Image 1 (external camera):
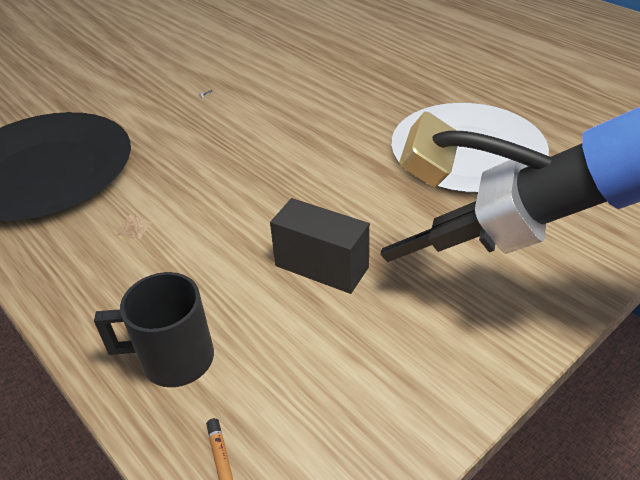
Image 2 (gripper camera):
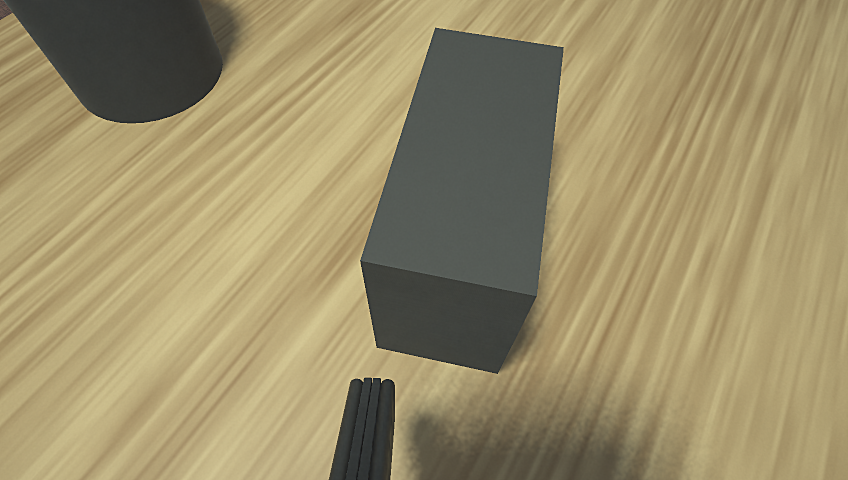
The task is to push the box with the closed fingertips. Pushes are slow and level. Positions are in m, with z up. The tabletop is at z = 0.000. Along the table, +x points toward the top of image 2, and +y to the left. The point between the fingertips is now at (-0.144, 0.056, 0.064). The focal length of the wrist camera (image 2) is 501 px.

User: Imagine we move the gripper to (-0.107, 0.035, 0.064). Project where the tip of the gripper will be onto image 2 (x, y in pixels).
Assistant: (455, 261)

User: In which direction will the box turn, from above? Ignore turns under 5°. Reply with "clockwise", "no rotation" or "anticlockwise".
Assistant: no rotation

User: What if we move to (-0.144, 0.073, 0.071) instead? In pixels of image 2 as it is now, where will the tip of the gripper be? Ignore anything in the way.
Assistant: (291, 393)

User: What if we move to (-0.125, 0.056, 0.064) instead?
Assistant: (376, 326)

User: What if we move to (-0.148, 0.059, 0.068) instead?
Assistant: (355, 416)

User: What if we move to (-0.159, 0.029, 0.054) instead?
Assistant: (487, 478)

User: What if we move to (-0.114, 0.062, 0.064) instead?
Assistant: (354, 286)

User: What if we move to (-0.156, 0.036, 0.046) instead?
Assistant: (453, 469)

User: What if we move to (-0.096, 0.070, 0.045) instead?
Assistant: (338, 261)
